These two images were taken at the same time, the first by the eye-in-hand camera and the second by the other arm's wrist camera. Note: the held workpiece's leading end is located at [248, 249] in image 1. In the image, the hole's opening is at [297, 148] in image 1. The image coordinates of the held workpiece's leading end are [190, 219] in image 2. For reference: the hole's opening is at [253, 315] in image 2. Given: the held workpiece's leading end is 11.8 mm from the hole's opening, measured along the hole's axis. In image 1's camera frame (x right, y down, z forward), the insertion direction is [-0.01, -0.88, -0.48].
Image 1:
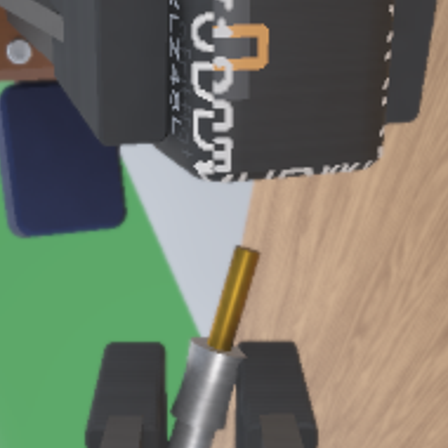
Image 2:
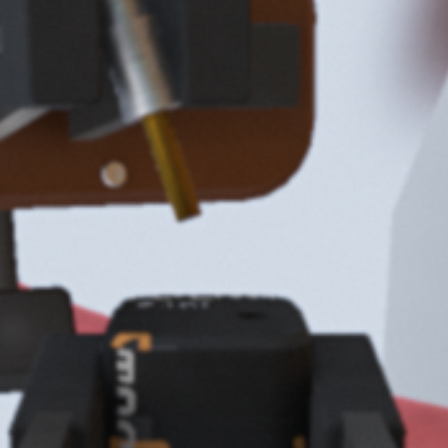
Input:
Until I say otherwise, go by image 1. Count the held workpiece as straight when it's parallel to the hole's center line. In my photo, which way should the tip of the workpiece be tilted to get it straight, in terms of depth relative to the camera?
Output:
Toward the camera

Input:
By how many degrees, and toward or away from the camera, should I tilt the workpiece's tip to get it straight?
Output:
11 degrees, toward the camera.

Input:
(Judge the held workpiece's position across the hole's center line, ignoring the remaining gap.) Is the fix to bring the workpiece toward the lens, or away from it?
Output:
Away from the lens, 6.4 mm.

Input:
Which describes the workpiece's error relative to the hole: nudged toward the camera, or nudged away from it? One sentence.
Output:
It's nudged toward the camera.

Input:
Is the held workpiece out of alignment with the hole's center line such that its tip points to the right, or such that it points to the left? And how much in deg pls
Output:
16° right

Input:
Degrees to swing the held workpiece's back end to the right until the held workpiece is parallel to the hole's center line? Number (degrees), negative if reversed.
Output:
+16
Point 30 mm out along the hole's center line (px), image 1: [289, 356]
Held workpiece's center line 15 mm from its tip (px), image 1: [216, 354]
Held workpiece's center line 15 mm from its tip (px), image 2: [151, 103]
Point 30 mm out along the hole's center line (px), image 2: [256, 69]
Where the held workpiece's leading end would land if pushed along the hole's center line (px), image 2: [190, 309]
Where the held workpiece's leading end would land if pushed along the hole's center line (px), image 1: [249, 159]

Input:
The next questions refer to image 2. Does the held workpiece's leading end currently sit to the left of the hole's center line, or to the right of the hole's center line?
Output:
Left

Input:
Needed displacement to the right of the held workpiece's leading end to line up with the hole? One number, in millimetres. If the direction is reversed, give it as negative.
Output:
+8.2
